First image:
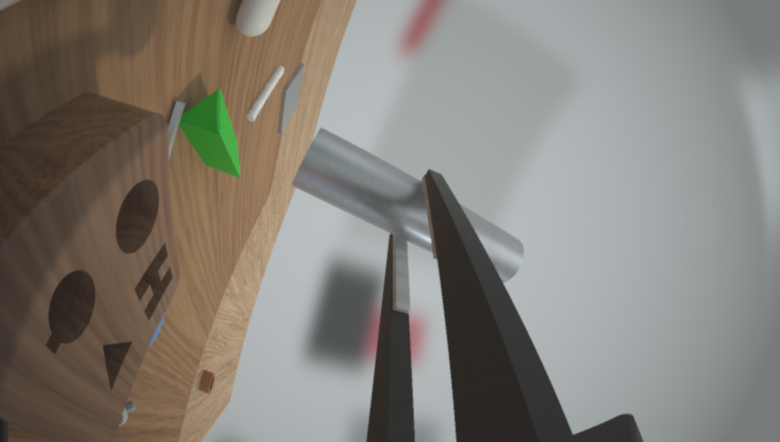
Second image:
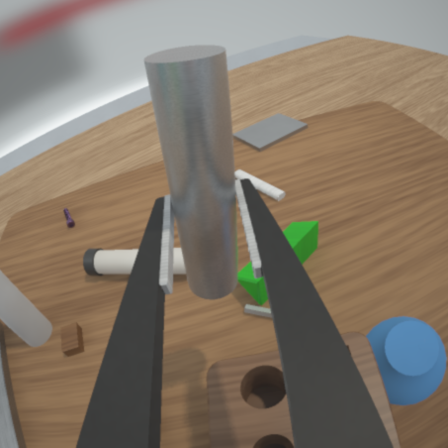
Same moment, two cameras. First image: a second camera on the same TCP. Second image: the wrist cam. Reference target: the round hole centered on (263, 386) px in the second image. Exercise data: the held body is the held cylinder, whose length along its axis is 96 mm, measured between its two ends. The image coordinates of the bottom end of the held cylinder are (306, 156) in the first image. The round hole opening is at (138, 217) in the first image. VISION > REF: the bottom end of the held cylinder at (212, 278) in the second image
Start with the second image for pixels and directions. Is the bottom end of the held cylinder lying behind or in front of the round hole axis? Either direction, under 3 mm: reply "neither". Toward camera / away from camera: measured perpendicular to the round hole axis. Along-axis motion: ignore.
behind
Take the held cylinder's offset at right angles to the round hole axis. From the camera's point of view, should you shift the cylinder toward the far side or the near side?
The near side
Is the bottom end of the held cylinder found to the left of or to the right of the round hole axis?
left
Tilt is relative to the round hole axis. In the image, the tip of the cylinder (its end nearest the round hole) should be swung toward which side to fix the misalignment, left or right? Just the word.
right
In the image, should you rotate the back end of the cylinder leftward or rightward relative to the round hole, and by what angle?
Leftward, 7.1°
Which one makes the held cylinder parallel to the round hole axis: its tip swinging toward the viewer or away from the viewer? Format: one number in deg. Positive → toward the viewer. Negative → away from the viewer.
1.4
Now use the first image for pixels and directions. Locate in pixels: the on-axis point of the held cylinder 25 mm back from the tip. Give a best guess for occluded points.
(368, 187)
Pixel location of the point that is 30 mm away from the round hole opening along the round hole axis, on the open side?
(221, 252)
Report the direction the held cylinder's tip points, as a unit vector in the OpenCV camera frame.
[-0.85, -0.42, -0.31]
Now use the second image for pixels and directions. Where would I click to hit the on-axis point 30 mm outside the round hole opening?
(260, 364)
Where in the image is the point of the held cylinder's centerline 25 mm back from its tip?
(208, 239)
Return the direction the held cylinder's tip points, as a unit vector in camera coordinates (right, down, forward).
[0.14, 0.77, 0.62]
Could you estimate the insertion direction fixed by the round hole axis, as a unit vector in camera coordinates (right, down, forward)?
[0.27, 0.76, 0.60]
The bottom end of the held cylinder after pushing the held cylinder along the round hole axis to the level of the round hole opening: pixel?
(227, 324)
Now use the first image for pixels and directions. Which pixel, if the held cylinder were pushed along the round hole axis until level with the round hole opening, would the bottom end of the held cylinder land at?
(202, 120)
